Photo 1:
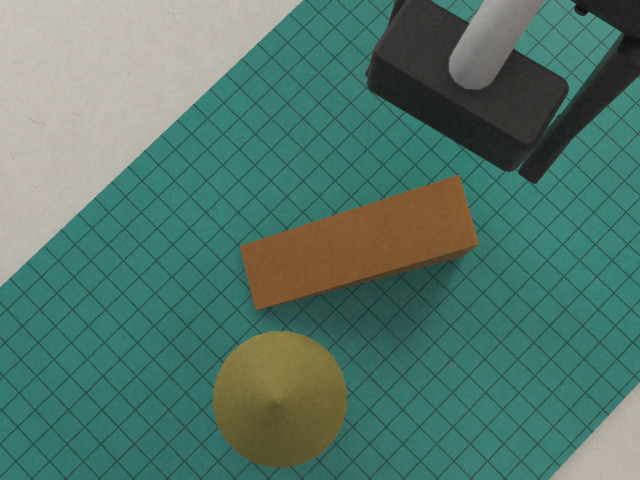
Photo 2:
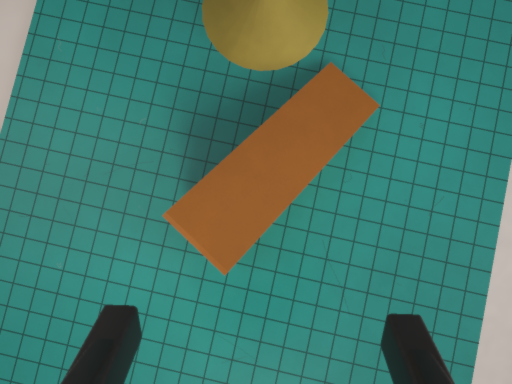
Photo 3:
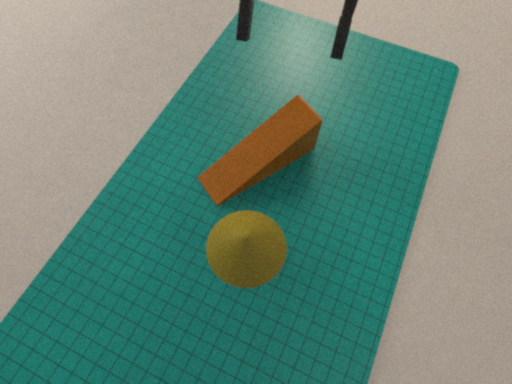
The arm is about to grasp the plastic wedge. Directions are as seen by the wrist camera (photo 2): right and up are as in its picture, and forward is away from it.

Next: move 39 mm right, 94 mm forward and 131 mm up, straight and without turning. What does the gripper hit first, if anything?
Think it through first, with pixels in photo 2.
Path of the gripper's tip: (260, 325) to (331, 17)
Height above the table: 87 mm to 2 mm
After 148 mm, a finger hits the cone at (258, 22).
Answer: The cone
